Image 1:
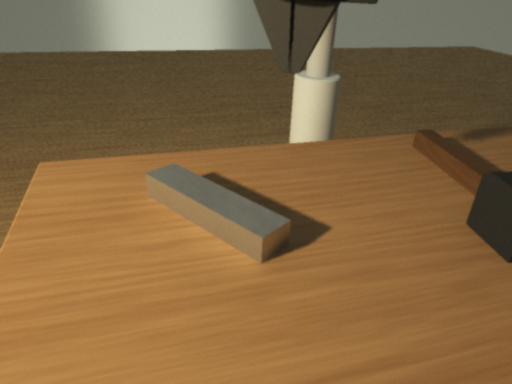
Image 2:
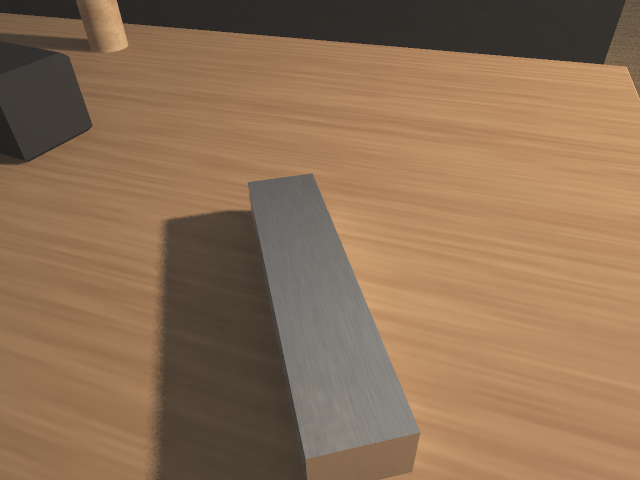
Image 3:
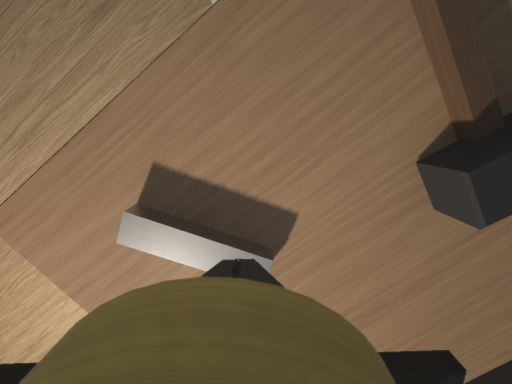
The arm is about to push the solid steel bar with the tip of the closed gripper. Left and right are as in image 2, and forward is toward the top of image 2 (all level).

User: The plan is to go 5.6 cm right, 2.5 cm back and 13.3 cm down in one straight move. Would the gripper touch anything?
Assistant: Yes
